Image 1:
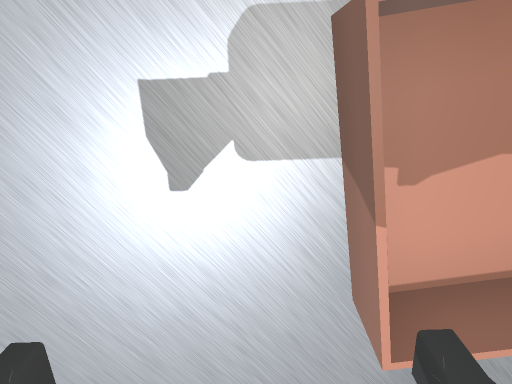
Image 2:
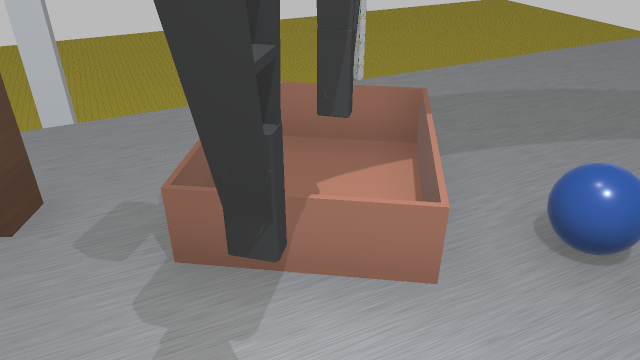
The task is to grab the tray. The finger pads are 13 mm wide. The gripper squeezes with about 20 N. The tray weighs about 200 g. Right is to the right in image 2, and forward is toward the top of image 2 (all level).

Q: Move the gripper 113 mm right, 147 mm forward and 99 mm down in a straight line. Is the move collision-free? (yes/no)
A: no
